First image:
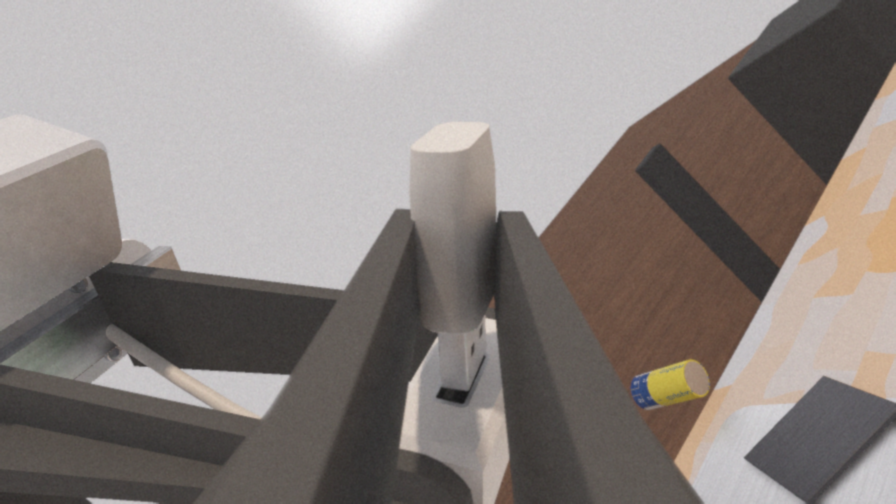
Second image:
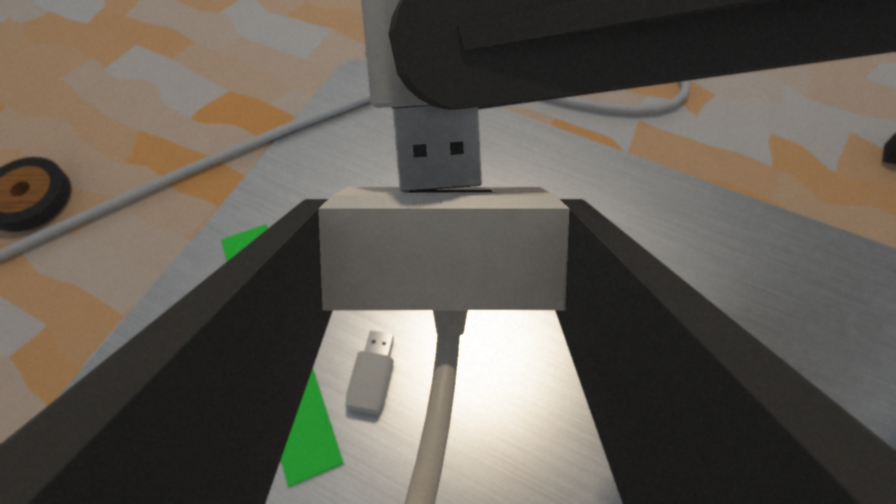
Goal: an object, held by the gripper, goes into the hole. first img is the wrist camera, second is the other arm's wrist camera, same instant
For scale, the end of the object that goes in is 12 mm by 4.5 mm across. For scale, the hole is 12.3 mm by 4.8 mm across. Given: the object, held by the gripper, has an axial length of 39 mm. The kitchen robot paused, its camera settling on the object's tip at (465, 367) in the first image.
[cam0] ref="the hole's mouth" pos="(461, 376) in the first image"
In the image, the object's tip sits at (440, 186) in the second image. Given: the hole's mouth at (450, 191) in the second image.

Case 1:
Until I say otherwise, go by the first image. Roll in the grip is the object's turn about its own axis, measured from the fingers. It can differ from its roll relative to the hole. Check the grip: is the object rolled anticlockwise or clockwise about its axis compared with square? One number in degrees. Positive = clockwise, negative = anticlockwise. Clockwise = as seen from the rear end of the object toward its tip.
15.6
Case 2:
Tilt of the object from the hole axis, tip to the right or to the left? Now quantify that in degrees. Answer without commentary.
Right, 2.0 degrees
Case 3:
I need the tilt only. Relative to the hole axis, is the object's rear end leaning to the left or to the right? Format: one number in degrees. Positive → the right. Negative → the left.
-2.0
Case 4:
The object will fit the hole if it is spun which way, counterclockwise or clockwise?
clockwise
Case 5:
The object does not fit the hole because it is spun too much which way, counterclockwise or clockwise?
counterclockwise
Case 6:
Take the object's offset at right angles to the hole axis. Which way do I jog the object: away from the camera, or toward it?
toward
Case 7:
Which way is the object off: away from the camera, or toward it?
away
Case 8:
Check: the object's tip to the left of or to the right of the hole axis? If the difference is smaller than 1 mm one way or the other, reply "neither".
neither
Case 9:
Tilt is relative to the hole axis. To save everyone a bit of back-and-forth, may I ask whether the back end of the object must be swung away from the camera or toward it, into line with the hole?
Toward
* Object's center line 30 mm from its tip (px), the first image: (455, 196)
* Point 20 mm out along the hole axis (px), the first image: (459, 272)
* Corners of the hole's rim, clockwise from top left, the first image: (459, 350), (486, 355), (463, 405), (434, 398)
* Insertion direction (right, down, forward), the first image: [0.03, 0.86, 0.50]
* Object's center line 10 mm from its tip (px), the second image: (435, 118)
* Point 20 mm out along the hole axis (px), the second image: (450, 50)
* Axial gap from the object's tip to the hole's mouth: 0.6 mm
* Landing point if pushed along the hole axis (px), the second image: (440, 191)
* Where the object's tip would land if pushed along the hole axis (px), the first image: (465, 370)
